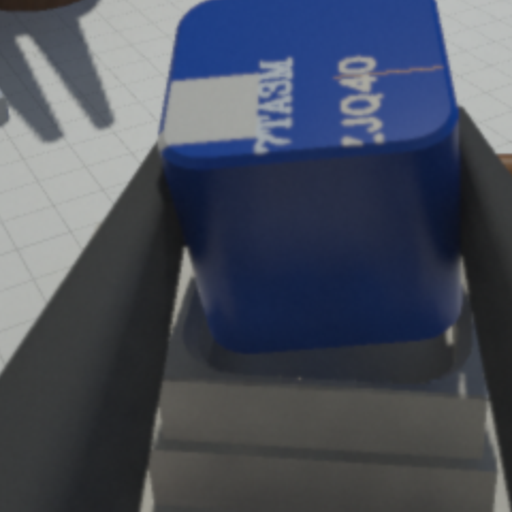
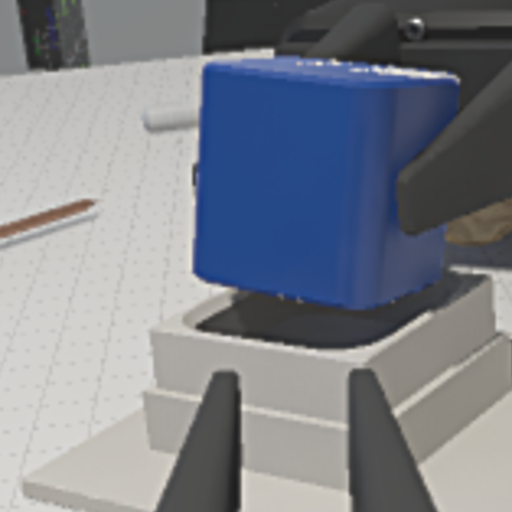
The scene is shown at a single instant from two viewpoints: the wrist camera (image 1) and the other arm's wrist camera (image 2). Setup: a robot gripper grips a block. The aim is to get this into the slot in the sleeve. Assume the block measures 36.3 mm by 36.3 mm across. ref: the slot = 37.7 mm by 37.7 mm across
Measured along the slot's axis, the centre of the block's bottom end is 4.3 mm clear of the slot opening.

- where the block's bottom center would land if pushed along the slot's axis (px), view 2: [320, 302]
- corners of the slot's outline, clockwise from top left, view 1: [233, 204], [453, 213], [460, 376], [186, 360]
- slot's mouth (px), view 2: [323, 300]
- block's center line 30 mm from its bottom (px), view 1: [311, 101]
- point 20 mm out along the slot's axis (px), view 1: [332, 170]
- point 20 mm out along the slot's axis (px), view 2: [313, 192]
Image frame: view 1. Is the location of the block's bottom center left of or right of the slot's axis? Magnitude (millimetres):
0.0 mm
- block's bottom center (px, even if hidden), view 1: [332, 253]
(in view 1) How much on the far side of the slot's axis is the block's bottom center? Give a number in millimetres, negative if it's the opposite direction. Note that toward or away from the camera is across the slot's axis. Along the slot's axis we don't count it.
+1.1
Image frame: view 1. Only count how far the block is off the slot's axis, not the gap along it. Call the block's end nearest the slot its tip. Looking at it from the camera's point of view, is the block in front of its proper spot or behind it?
behind
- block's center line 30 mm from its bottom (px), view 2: [330, 109]
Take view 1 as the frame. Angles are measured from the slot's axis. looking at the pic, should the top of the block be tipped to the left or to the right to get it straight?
right
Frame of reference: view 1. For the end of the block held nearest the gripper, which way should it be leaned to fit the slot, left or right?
right
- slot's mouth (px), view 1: [333, 280]
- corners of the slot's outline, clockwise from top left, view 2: [176, 323], [296, 258], [466, 278], [355, 350]
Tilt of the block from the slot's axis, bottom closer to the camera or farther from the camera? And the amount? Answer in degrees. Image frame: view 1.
farther, 10 deg
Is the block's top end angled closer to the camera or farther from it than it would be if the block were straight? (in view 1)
It's angled closer to the camera.
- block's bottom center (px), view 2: [318, 279]
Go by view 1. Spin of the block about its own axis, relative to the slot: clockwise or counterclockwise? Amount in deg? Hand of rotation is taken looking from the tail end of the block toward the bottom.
counterclockwise, 6 deg
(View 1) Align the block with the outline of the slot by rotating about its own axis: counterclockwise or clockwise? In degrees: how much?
clockwise, 6 deg
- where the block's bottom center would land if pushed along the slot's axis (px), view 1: [333, 275]
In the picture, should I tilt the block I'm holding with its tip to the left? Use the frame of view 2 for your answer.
No
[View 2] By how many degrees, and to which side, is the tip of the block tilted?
9° to the left
